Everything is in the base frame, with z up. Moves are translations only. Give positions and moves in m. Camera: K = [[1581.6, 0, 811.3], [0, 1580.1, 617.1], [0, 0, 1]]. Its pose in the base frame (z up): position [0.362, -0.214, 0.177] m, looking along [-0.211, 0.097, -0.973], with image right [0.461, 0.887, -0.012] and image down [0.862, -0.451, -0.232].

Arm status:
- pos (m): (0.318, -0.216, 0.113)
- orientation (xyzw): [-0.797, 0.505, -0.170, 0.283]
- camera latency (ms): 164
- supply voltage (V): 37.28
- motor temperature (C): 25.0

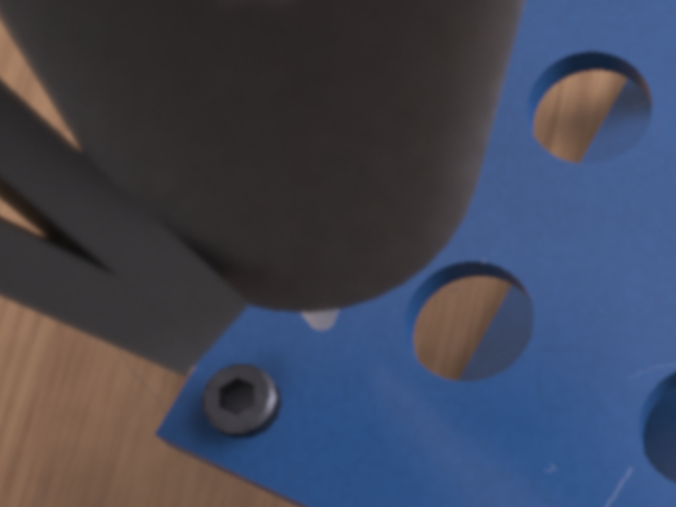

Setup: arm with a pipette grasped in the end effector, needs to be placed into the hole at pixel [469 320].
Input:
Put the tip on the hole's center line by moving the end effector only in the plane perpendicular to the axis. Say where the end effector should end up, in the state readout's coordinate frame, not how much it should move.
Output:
(0.321, -0.206, 0.113)
